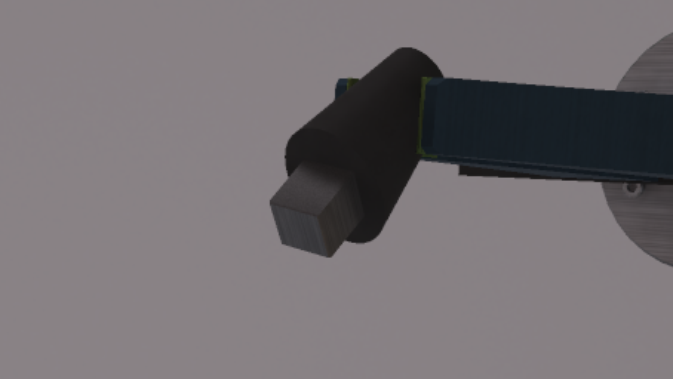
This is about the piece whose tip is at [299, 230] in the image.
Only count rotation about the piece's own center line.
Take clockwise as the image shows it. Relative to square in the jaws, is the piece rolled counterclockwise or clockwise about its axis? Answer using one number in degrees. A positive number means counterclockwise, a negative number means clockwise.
-13

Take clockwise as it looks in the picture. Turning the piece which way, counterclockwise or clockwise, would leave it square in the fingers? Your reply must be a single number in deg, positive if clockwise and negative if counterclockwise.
-13

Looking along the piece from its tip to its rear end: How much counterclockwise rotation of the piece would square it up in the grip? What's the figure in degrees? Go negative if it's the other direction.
13

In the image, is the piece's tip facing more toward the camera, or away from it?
Toward

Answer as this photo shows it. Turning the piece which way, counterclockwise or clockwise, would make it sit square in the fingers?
Counterclockwise
